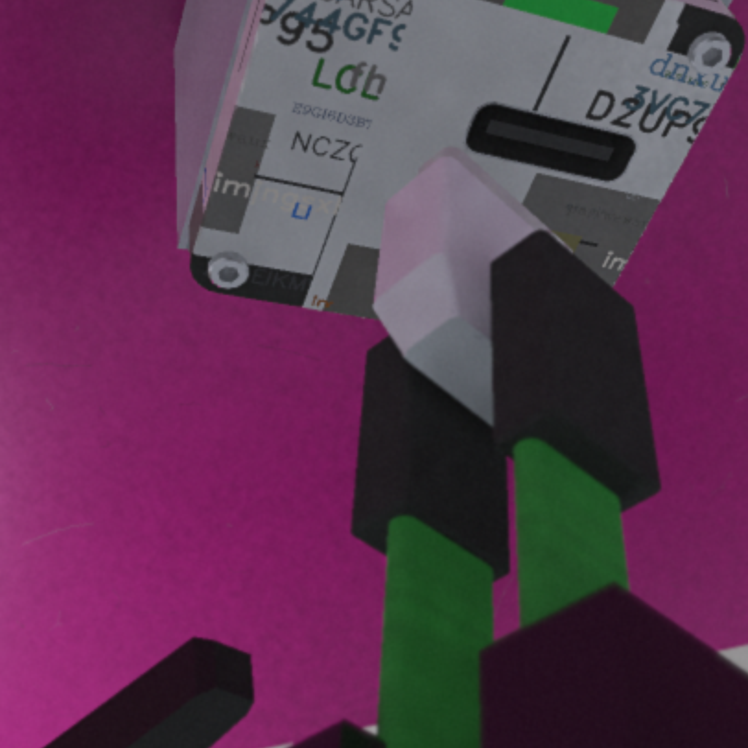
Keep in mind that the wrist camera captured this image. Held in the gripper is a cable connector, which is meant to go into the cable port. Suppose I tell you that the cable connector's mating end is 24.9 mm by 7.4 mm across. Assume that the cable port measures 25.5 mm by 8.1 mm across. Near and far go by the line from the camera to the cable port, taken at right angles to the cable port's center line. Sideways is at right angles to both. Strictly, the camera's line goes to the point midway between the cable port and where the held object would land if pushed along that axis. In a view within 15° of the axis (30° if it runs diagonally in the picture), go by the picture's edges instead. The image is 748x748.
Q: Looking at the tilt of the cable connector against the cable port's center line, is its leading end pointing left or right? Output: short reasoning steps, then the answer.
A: Leading end at (497,216)
10 mm back along its center line: (497,261)
If it were straight, that would be at (513,262)
The difference has a component of 14.4 px left
At about 8.01 px/mm, that's 14.4 / 8.01 = 1.8 mm
Its rear end leans asin(1.8 / 10) = 10° that way, so its leading end points right
Answer: Right
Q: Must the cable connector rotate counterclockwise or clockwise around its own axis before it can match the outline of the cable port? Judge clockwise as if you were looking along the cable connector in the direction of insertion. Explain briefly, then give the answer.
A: Across its leading end, its midline runs from (476,232) to (518,199)
Matched to the cable port, that would run from (486,237) to (507,194)
So it's rolled about 25° clockwise
Answer: Counterclockwise
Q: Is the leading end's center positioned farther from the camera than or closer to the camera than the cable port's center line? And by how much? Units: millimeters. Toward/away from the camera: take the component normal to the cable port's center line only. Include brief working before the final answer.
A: Leading end at (497,216), cable port at (552,143)
Gap along the axis ≈ 17.2 mm
Pushed straight in, it lands at (472,145)
Its miss has a component of 29.2 px closer to the camera
Scale that way ≈ 5.75 px/mm
Offset = 29.2 / 5.75 = 5.1 mm
Answer: Closer, 5.1 mm
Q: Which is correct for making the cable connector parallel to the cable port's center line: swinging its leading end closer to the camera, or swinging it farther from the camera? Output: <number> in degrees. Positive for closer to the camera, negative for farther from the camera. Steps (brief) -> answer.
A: Leading end at (497,216)
10 mm back along its center line: (497,261)
If it were straight, that would be at (513,262)
The difference has a component of 6.3 px closer to the camera
At about 6.1 px/mm, that's 6.3 / 6.1 = 1.0 mm
Its rear end leans asin(1.0 / 10) = 6° that way, so its leading end points farther from the camera
Answer: +6
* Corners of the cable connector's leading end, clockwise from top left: (410,174), (451,139), (580,256), (539,286)
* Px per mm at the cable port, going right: 7.0
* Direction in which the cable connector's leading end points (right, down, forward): [0.03, -0.63, 0.78]
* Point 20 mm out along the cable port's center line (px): (588,225)
